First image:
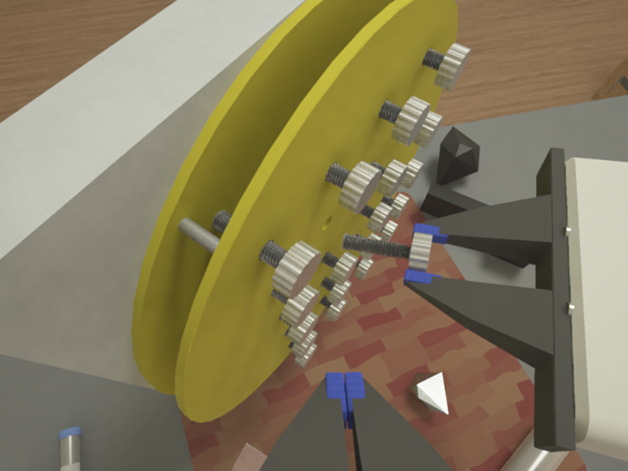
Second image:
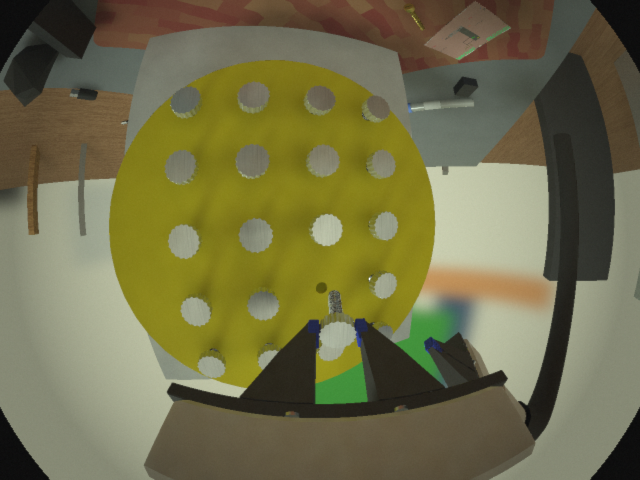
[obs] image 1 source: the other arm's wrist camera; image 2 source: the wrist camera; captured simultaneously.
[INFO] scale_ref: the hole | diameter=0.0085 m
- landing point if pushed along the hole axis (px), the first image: (322, 228)
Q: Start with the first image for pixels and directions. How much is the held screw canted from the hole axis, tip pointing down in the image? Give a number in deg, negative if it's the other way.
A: +21
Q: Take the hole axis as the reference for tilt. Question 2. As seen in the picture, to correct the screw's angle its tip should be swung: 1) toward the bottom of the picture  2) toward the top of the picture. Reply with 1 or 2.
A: 2
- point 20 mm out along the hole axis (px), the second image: (331, 298)
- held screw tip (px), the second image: (334, 294)
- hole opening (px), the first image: (327, 222)
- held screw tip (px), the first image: (343, 241)
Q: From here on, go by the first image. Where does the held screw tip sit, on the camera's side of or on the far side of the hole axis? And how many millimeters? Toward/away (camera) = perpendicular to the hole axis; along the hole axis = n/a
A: camera's side, 3.3 mm
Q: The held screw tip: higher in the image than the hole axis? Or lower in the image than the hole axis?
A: lower
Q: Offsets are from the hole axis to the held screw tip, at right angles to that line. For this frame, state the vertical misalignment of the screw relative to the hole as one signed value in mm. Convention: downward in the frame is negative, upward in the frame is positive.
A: -3.6 mm
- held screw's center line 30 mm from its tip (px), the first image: (407, 252)
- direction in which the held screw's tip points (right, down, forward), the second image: [0.01, -0.31, 0.95]
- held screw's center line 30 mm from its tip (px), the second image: (336, 324)
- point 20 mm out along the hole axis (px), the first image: (361, 243)
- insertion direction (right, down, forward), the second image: [-0.30, -0.12, 0.95]
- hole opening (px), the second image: (321, 287)
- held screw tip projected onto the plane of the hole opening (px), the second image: (327, 288)
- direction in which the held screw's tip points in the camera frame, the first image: [-0.94, -0.16, 0.29]
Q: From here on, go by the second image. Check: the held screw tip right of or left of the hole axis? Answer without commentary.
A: right
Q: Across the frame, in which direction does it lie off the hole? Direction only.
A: right
